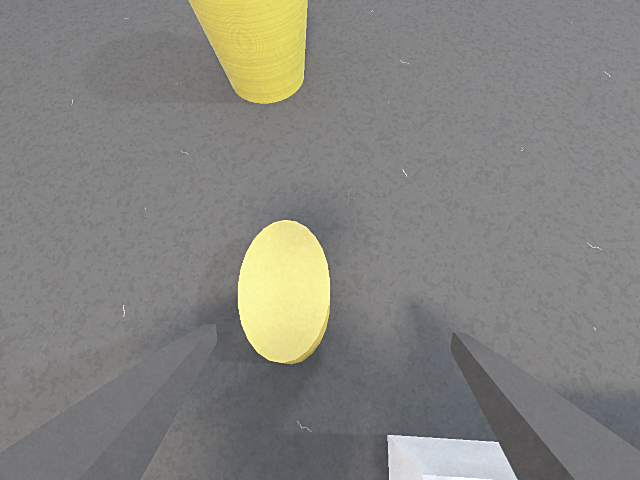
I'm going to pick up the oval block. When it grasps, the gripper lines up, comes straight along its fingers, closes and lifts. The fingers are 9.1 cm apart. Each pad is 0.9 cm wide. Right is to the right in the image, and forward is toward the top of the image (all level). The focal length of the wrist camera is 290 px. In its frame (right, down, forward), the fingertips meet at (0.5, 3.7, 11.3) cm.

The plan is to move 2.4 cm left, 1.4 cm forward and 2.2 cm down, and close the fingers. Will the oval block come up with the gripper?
Yes.

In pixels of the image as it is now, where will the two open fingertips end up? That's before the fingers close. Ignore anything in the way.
(188, 306) and (376, 312)
